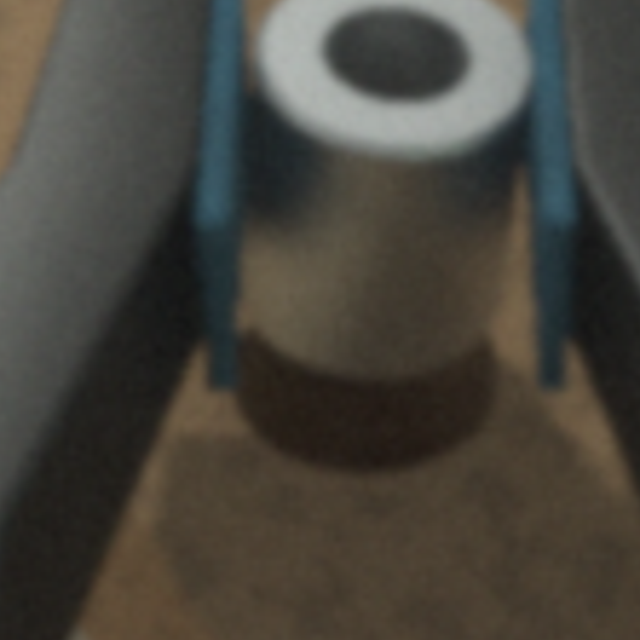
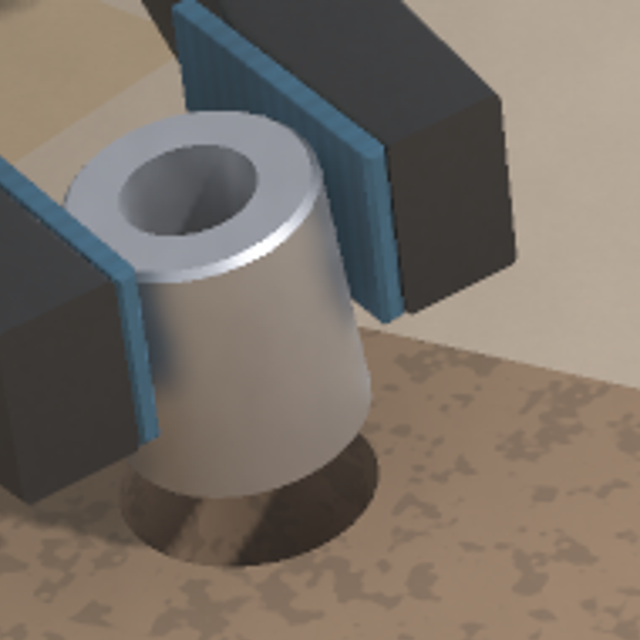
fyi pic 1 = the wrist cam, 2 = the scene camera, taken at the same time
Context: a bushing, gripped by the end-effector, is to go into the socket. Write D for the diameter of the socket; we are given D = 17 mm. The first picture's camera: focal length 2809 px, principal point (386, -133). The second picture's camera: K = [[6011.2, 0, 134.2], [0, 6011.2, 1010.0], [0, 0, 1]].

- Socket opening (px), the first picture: (365, 371)
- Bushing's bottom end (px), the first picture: (368, 278)
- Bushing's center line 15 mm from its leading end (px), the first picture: (391, 94)
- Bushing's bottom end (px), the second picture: (244, 410)
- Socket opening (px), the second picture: (248, 483)
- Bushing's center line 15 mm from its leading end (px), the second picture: (198, 229)
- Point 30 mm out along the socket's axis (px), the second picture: (194, 101)
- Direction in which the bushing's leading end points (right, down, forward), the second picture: [0.21, 0.68, 0.70]
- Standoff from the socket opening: 0.0068 m
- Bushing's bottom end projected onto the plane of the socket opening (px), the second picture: (256, 494)
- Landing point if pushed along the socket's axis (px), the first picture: (368, 356)
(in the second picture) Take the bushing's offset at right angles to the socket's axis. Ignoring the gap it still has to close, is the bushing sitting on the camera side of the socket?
Yes
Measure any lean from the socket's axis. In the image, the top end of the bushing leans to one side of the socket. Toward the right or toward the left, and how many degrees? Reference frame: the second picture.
Toward the left, 5°
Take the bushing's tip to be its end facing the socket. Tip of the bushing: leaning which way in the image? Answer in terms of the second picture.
Right
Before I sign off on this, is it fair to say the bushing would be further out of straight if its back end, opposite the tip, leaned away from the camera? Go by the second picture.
No
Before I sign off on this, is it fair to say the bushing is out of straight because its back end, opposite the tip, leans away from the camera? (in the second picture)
No
